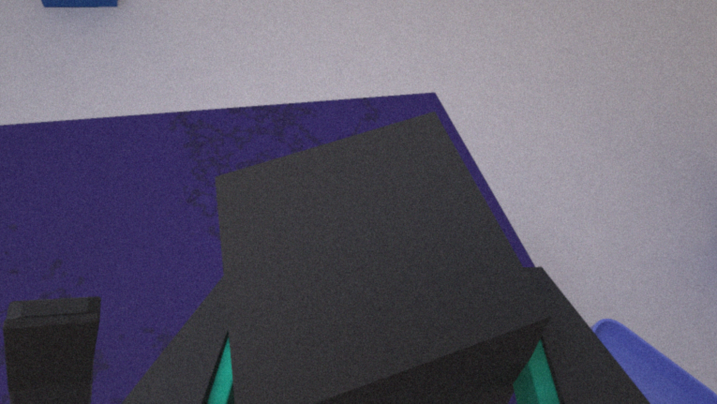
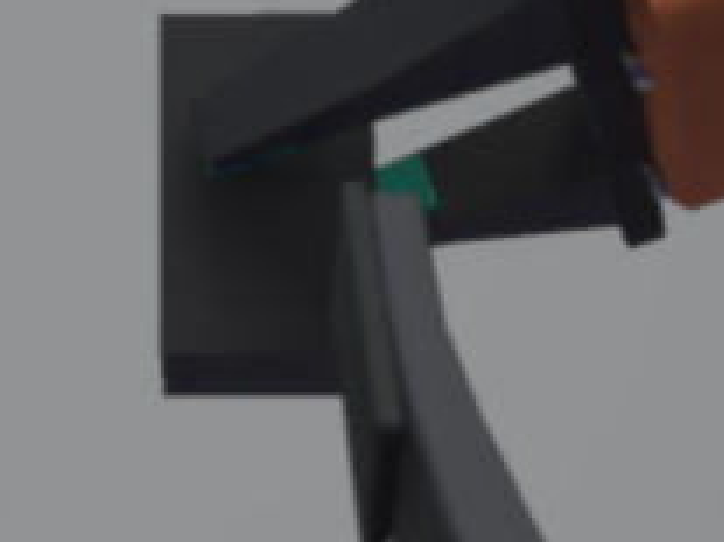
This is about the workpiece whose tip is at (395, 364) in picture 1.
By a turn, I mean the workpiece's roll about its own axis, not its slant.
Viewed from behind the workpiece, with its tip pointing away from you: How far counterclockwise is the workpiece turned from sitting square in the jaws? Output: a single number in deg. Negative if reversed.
17
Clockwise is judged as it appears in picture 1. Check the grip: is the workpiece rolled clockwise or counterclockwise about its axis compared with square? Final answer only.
counterclockwise
